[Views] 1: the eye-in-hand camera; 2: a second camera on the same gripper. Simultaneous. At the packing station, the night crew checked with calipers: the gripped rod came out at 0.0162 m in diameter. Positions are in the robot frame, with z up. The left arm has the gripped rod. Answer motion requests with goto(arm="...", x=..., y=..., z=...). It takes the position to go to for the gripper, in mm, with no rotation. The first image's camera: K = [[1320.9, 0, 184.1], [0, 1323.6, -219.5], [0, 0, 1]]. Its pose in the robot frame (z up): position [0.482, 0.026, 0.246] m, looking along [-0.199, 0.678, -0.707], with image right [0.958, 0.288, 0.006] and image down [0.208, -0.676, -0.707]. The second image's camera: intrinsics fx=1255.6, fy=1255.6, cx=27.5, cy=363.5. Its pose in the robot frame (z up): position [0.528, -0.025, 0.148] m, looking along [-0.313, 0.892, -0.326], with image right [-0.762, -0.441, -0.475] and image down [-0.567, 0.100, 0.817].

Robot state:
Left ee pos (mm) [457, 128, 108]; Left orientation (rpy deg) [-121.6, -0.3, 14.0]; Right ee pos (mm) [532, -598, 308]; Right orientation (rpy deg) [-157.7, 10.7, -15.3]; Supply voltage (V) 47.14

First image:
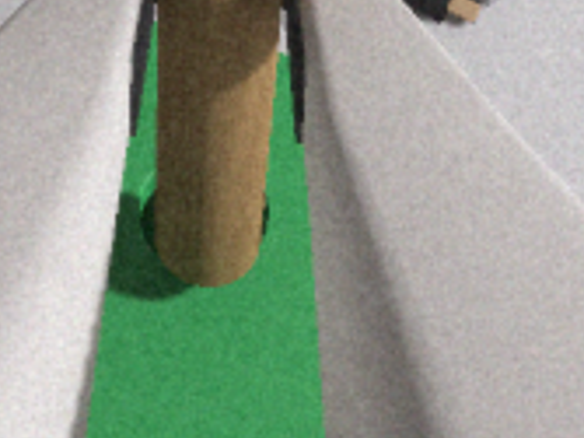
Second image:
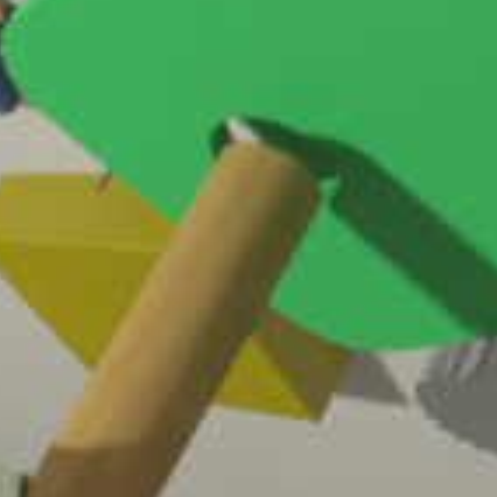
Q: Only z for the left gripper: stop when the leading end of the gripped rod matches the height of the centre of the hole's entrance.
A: goto(arm="left", x=457, y=128, z=102)
